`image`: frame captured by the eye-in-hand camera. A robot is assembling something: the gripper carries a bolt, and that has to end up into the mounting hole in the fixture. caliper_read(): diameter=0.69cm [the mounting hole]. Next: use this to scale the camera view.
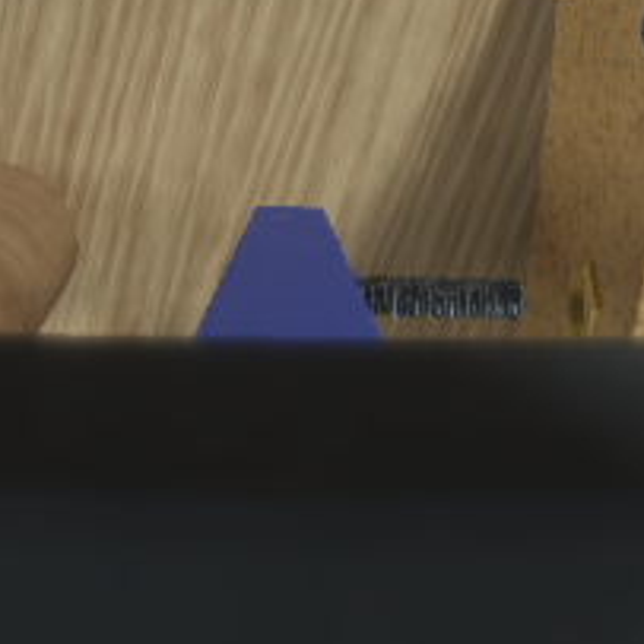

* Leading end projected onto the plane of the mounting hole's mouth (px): (573, 300)
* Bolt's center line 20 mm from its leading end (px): (372, 295)

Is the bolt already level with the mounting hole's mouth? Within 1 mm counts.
No
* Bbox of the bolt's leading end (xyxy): [514, 278, 525, 321]
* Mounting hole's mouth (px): (576, 309)
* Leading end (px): (519, 300)
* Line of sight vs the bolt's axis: 76 degrees
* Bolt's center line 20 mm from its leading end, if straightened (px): (372, 298)
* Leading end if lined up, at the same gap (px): (522, 309)
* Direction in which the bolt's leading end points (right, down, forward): [1.00, 0.03, -0.03]
